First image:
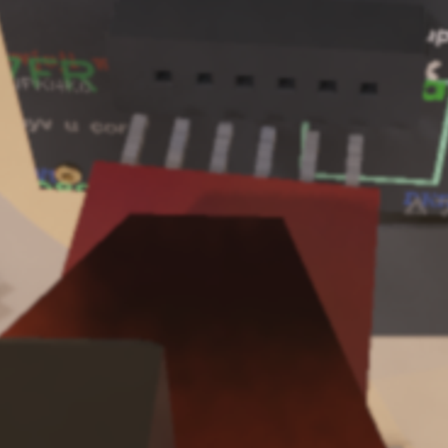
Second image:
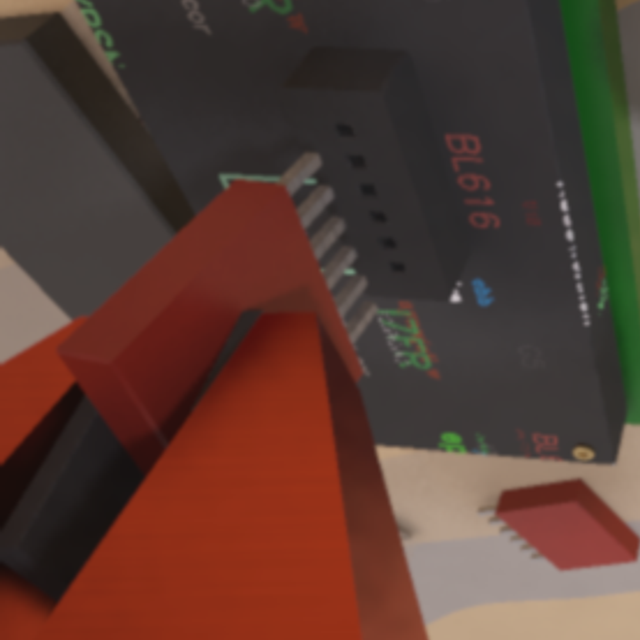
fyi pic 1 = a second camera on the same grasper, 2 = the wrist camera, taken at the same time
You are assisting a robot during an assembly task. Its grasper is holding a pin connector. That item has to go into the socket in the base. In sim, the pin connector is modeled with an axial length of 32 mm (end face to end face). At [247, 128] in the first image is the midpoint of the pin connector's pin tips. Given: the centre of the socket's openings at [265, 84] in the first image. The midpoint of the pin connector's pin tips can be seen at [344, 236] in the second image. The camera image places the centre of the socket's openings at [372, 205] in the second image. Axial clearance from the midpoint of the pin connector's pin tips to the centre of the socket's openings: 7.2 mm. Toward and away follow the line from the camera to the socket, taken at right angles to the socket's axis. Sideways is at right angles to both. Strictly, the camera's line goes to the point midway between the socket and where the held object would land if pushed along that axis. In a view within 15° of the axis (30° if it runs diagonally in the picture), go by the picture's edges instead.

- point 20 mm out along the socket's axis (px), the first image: [249, 220]
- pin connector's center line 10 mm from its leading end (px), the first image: [234, 205]
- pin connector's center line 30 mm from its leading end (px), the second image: [169, 443]
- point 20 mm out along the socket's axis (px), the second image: [300, 327]
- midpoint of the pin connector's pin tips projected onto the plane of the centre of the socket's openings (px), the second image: [368, 196]
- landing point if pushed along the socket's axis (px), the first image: [253, 83]
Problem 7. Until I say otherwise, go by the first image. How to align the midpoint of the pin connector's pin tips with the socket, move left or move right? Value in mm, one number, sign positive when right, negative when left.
1.5
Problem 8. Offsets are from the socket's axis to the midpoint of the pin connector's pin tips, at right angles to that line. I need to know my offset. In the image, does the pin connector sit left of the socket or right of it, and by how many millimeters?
Left of it, 1.5 mm
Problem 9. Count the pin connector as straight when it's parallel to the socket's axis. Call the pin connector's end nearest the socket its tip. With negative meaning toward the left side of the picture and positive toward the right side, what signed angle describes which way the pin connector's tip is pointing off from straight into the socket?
+2°
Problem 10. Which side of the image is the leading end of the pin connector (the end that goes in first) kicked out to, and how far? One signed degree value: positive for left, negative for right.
-2°
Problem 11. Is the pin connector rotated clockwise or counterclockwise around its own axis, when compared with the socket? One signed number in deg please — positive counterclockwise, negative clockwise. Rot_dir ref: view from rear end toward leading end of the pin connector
1
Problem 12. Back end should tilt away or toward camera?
toward
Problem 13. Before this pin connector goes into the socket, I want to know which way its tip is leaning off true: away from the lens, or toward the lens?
Toward the lens
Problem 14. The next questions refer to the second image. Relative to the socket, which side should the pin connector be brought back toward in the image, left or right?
Right
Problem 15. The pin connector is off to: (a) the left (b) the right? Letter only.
a
